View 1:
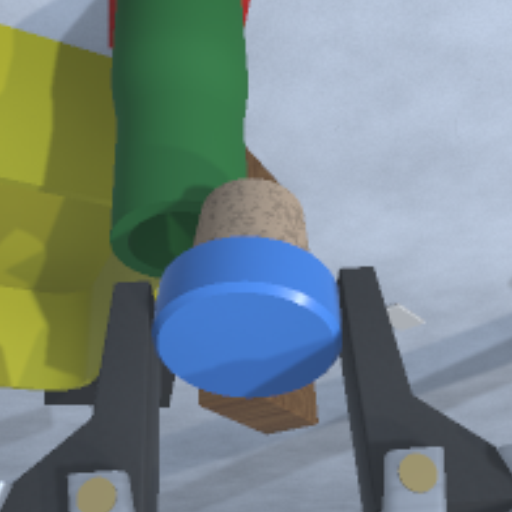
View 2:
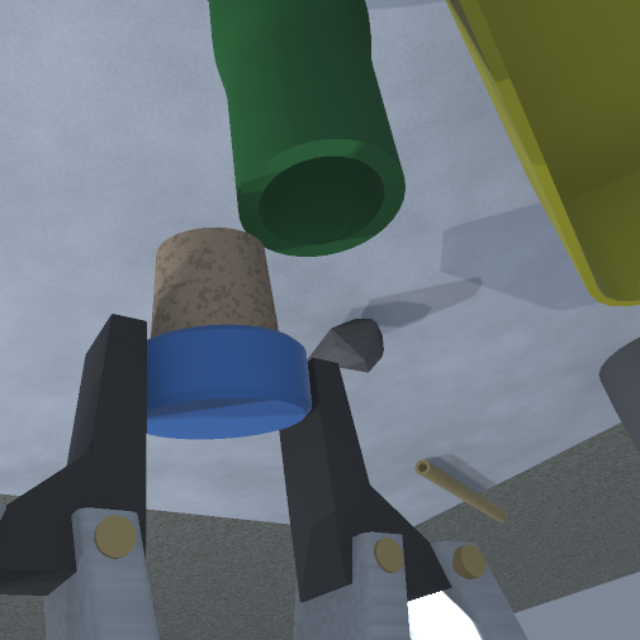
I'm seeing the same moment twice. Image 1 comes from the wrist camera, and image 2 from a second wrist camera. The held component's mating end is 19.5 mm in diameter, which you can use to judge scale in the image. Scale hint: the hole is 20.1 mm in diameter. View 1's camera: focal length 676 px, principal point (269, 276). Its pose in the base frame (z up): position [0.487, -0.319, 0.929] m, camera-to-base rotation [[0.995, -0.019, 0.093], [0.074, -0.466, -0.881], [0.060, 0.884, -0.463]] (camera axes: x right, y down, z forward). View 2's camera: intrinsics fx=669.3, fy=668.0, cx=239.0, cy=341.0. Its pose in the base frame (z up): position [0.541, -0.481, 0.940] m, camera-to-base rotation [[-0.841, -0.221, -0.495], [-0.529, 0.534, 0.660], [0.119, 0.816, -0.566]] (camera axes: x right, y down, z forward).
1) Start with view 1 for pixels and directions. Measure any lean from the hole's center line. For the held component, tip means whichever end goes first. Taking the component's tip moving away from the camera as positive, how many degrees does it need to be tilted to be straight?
-10°
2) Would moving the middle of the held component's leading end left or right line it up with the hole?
Left
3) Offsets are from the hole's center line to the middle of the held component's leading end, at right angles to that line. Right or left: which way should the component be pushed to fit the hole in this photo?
It should be pushed to the left.
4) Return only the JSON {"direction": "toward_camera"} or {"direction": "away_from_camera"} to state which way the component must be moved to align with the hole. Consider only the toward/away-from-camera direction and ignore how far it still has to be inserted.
{"direction": "away_from_camera"}
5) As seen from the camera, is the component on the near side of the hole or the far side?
near
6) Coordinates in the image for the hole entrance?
(181, 243)
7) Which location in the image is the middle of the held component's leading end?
(252, 218)
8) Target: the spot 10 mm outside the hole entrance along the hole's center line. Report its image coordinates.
(182, 289)
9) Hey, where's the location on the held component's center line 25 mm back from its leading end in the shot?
(247, 336)
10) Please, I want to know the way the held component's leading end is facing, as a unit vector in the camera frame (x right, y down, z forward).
[0.01, -0.74, 0.67]
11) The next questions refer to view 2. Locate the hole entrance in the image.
(321, 204)
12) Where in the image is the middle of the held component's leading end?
(210, 254)
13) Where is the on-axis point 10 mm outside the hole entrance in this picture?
(330, 253)
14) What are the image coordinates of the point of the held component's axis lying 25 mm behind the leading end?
(218, 405)
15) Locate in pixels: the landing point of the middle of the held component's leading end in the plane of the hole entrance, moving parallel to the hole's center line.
(209, 232)
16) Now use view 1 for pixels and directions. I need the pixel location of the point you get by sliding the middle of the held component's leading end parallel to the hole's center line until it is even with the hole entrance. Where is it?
(250, 196)
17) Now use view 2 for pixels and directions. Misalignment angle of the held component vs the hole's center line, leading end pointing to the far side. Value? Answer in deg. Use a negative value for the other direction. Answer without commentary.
-11
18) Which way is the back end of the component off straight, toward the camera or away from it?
Away from the camera, by 11°.
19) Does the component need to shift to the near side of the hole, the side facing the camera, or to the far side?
near
